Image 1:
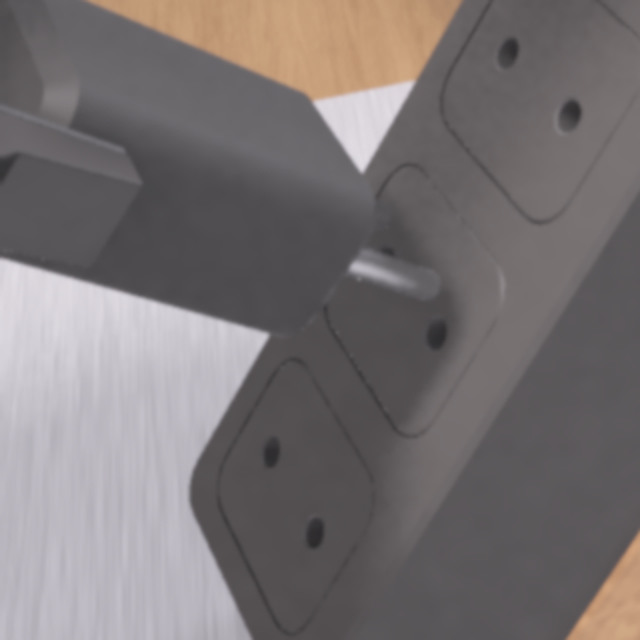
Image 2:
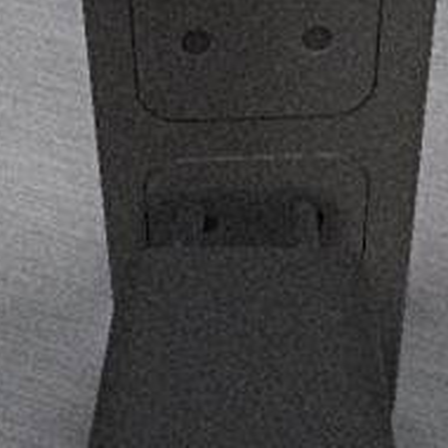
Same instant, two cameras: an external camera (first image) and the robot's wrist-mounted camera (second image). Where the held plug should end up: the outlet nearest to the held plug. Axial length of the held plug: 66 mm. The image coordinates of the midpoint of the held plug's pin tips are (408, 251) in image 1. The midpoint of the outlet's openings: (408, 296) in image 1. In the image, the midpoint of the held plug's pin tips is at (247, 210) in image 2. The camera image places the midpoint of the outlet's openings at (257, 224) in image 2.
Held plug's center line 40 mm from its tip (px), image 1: (176, 169)
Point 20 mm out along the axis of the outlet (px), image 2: (263, 324)
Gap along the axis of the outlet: 0.003 m
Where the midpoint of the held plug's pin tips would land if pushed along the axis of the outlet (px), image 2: (246, 196)
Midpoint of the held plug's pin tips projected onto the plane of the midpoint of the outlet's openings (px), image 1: (423, 255)
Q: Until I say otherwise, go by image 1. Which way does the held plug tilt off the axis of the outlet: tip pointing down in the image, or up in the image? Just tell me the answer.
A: Down
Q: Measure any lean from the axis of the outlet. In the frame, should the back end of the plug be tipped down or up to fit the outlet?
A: down
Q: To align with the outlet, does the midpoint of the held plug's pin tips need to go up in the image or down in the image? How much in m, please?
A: Down, 0.007 m
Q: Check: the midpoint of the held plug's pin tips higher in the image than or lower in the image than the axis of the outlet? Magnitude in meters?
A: Higher, 0.007 m
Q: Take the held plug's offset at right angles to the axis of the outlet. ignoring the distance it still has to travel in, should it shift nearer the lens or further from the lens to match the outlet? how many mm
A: further from the lens, 1 mm
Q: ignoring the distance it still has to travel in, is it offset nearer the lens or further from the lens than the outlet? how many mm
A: nearer the lens, 1 mm
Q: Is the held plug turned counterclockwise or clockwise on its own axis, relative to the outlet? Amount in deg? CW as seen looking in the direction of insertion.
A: Clockwise, 0.3°
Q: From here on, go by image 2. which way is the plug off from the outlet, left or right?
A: left
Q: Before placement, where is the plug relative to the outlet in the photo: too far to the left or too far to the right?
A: It's too far to the left.
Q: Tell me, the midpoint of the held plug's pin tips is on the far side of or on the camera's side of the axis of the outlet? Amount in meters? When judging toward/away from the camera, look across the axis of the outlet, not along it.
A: Camera's side, 0.007 m
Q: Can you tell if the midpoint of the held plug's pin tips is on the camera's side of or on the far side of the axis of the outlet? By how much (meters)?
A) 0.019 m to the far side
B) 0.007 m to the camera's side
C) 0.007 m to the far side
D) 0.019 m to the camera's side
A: B
